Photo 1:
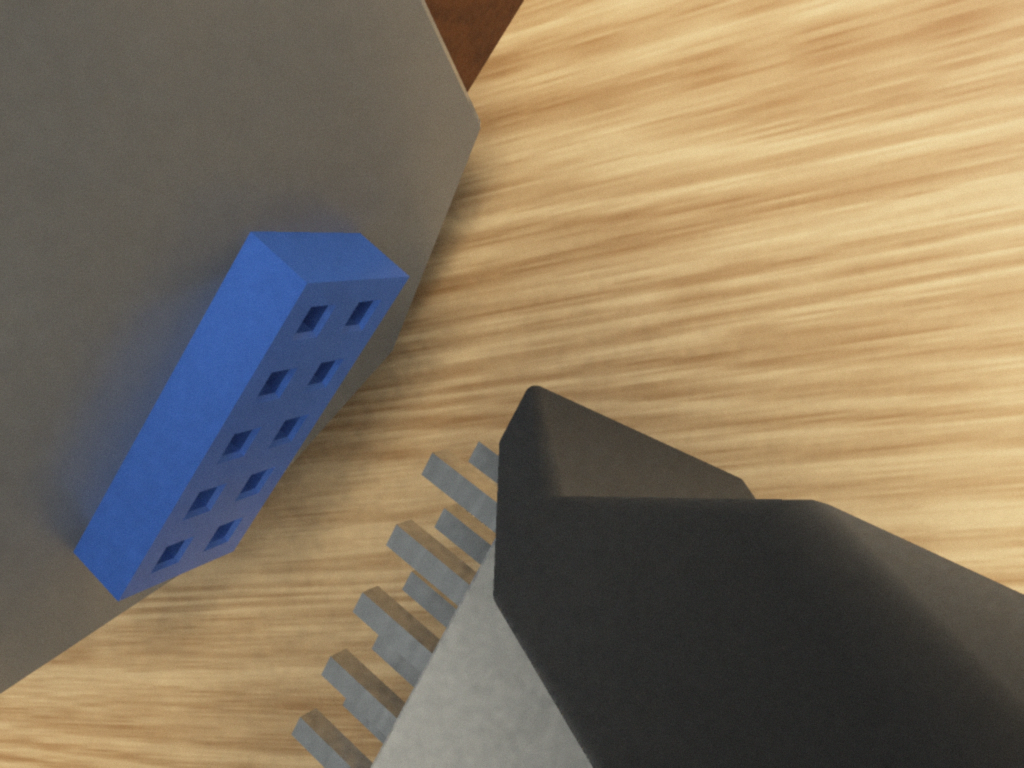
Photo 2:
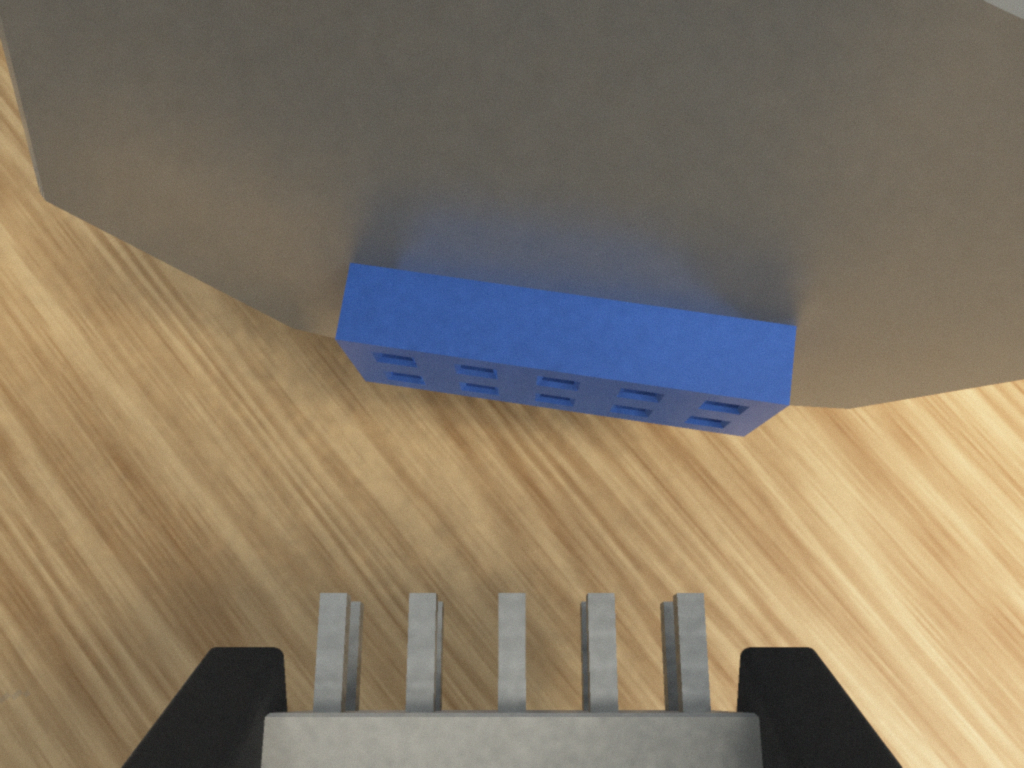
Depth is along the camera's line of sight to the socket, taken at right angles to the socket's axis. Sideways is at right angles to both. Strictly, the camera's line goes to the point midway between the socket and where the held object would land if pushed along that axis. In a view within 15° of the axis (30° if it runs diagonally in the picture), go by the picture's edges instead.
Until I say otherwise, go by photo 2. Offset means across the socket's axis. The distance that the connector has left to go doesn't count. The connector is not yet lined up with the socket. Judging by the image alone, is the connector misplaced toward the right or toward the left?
Toward the left

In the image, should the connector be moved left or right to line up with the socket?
Right

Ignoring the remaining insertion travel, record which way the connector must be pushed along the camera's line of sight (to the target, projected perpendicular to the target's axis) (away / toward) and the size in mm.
Away, 1 mm

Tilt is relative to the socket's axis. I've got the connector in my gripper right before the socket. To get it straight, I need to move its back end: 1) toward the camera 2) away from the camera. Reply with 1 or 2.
2

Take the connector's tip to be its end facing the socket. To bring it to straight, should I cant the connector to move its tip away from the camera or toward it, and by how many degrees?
Tip toward the camera, 6°

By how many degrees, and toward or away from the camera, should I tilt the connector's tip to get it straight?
6 degrees, toward the camera.

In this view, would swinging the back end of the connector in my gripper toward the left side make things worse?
No

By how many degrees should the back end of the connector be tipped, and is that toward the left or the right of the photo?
9°, toward the left.

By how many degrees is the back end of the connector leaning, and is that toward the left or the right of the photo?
9°, toward the right.
